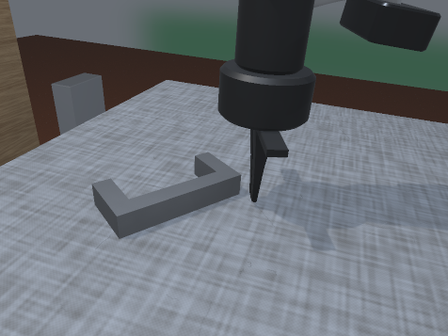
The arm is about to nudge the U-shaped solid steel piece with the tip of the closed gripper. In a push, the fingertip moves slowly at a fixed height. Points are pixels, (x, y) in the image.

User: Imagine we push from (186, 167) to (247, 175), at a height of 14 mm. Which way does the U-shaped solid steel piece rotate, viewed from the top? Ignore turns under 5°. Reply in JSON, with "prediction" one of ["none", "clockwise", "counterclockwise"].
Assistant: {"prediction": "clockwise"}
